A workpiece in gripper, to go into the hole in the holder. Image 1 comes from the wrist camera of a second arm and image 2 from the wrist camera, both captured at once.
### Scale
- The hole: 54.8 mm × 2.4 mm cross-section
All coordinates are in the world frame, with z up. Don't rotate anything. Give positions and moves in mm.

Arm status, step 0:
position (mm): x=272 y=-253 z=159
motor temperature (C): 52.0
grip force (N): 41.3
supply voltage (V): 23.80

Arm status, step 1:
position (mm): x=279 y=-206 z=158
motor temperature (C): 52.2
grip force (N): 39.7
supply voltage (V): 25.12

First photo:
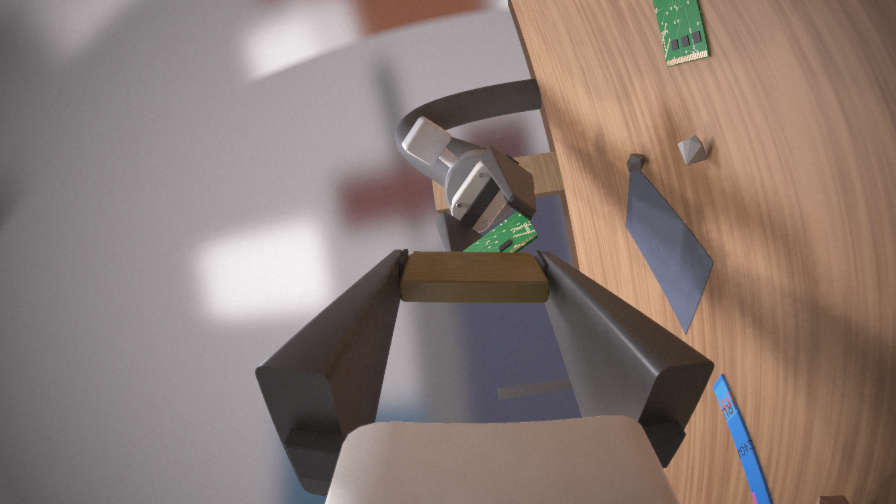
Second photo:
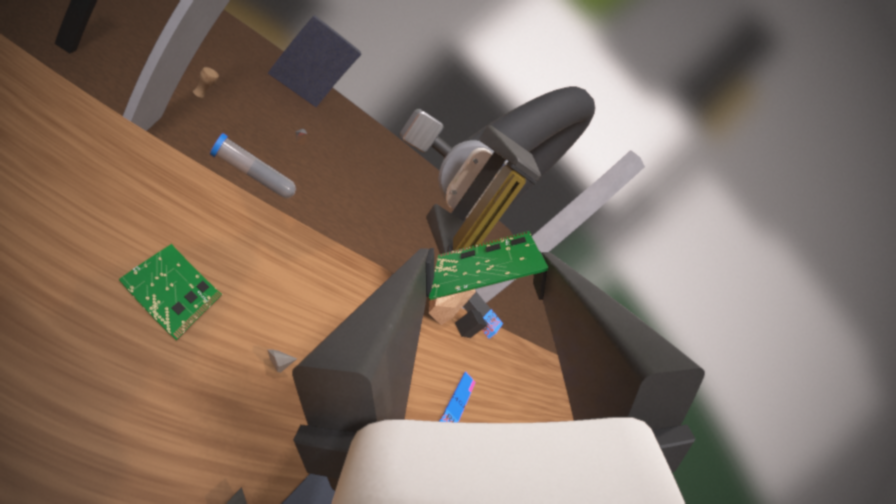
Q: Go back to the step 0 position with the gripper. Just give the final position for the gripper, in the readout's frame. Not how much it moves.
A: x=272 y=-253 z=159
